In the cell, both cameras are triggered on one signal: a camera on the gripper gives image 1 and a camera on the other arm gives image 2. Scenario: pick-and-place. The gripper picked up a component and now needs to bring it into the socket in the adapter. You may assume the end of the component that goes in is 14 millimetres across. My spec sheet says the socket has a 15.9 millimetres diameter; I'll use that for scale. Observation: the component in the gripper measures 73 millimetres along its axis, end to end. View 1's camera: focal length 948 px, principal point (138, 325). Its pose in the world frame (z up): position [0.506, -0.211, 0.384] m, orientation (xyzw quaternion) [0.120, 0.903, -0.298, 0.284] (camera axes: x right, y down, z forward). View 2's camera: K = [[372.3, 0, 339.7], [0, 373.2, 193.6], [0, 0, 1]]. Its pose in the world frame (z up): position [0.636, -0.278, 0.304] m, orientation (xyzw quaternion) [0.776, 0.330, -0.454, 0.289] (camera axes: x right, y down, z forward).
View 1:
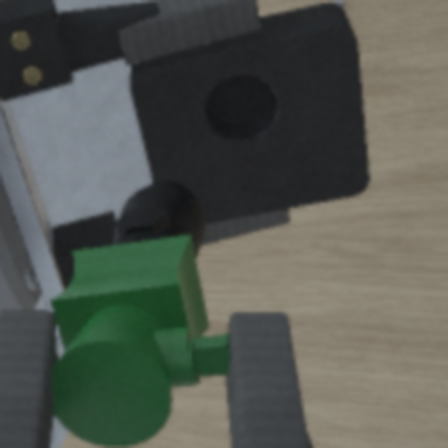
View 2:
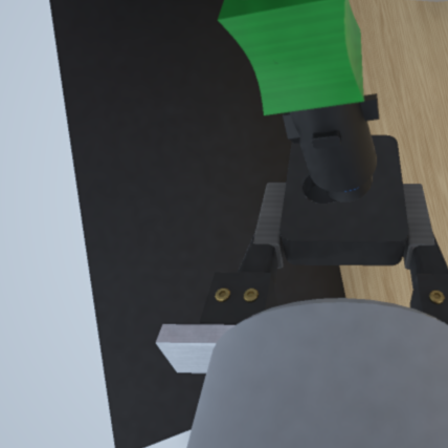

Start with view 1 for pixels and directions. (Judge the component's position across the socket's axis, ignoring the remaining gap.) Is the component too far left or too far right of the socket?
left
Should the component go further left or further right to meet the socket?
right
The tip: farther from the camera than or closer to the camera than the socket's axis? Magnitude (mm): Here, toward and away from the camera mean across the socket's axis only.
Farther, 10.2 mm
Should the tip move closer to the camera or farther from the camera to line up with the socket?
Closer
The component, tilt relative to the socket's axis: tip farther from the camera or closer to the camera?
Farther
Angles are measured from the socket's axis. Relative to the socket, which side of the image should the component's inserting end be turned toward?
Left
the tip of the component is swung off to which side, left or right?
right
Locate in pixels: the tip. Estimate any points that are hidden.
(167, 209)
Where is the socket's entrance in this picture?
(241, 109)
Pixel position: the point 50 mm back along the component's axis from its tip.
(132, 322)
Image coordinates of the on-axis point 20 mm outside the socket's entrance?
(248, 151)
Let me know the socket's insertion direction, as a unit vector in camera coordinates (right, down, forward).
[0.02, -0.62, 0.78]
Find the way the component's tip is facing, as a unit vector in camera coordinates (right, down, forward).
[0.14, -0.48, 0.86]
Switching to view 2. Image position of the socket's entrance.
(324, 184)
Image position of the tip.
(348, 182)
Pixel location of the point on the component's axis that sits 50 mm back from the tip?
(298, 11)
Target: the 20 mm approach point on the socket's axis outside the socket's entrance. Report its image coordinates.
(322, 143)
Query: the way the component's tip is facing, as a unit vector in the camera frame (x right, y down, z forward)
[0.19, 0.55, 0.81]
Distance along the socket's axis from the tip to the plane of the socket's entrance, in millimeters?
23.4 mm
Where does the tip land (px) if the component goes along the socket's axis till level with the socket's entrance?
(347, 229)
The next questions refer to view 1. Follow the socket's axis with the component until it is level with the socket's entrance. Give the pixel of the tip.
(166, 157)
